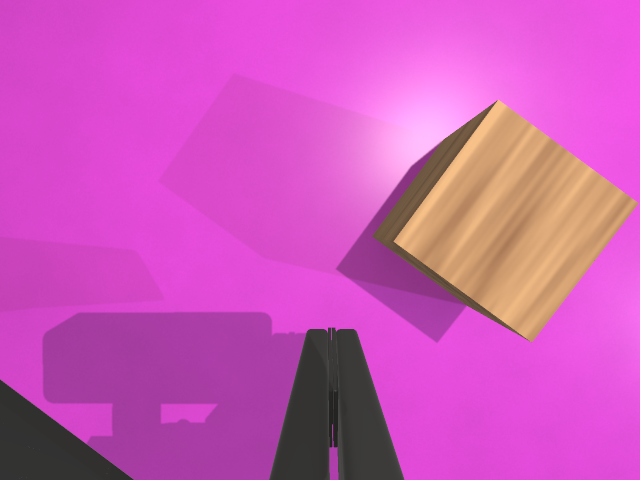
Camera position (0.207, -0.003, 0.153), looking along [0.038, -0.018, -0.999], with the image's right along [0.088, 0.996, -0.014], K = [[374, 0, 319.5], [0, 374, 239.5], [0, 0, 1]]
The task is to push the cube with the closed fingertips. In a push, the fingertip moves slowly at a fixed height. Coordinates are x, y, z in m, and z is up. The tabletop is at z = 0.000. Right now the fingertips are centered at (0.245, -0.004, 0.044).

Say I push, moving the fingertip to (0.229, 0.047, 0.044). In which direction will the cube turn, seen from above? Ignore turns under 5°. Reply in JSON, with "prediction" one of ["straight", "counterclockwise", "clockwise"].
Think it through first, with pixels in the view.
The push goes from (331, 352) to (500, 285).
In the view, it goes mostly right.
The center of mass is at (479, 223). Projected to the push's height, it's at (507, 222).
The push's line passes below the center of mass.
Pushing right, below the center of mass, turns it counterclockwise.
Answer: {"prediction": "counterclockwise"}
